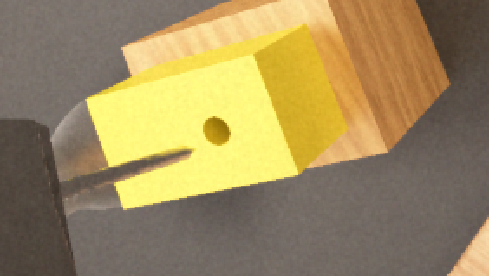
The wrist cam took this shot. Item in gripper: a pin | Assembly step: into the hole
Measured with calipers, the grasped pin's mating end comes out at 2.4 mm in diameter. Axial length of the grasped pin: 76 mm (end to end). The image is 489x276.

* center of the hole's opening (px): (216, 131)
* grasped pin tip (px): (195, 149)
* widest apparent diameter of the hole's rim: 31 px
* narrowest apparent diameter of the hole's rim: 25 px
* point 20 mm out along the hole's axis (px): (170, 162)
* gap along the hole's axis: 17.9 mm
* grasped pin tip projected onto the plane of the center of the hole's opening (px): (235, 121)
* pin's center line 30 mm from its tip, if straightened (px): (111, 207)

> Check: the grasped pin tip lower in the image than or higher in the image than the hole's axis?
higher

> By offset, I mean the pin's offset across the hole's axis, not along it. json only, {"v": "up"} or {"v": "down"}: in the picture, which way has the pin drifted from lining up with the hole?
{"v": "up"}

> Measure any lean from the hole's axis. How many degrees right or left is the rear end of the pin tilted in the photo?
10° left.

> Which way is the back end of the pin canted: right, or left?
It's canted left.

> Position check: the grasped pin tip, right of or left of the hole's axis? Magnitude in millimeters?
right, 3.5 mm

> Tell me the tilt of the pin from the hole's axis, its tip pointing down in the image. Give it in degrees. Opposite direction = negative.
+4

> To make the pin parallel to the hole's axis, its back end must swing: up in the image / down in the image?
down
